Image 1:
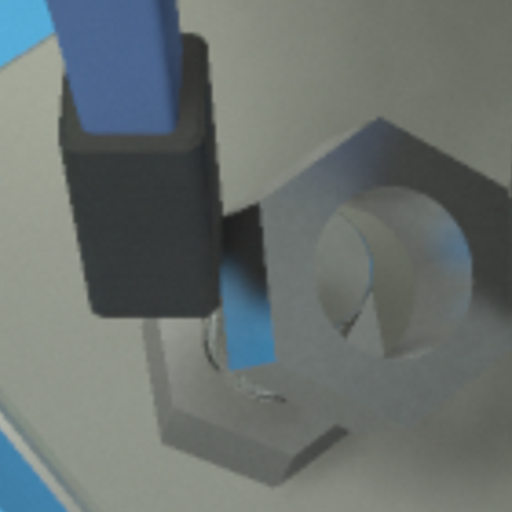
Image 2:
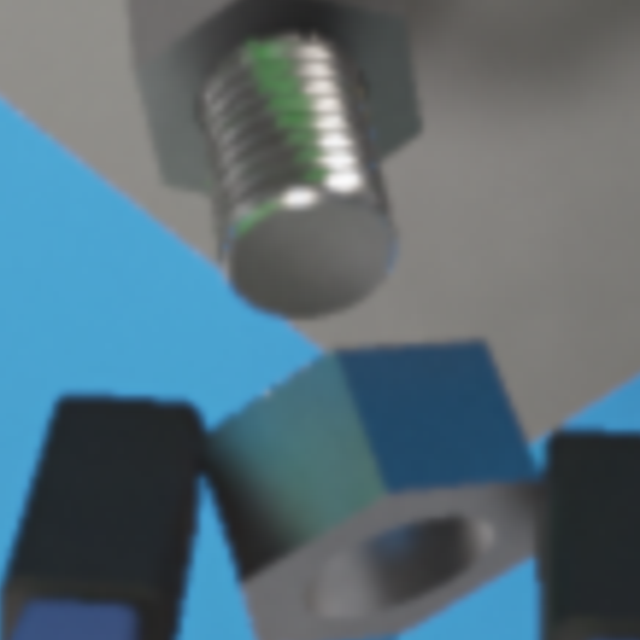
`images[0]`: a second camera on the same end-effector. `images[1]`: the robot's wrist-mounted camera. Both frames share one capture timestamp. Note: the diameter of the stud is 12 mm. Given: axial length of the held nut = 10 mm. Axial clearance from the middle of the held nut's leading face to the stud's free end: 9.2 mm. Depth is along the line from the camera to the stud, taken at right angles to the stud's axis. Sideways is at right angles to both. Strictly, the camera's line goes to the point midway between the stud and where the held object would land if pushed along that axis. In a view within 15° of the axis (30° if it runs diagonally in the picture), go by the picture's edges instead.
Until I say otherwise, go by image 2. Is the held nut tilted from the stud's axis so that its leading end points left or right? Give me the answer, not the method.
left
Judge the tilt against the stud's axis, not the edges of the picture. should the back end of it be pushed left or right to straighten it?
left
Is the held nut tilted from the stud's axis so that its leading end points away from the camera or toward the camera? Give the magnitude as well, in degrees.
17° toward
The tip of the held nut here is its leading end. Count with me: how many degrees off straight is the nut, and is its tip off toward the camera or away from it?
17 degrees, toward the camera.
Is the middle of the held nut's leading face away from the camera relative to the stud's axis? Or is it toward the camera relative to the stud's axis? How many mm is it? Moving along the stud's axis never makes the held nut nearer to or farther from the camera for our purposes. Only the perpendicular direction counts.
5.8 mm away
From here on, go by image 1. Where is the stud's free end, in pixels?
[303, 264]
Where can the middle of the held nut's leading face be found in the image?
[341, 287]
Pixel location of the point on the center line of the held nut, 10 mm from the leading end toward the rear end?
[393, 273]
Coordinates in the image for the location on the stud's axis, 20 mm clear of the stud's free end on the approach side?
[351, 156]
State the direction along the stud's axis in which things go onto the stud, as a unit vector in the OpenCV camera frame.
[-0.20, 0.26, 0.95]
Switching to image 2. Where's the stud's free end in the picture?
[310, 260]
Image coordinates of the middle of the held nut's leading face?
[346, 423]
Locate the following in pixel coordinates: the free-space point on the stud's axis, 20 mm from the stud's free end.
[352, 496]
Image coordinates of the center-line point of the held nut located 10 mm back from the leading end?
[397, 564]
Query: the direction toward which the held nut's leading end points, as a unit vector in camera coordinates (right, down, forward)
[-0.32, -0.73, 0.61]
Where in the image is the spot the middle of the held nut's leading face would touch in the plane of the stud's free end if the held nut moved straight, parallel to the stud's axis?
[327, 320]
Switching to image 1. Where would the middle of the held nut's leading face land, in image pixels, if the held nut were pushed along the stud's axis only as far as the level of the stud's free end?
[319, 331]
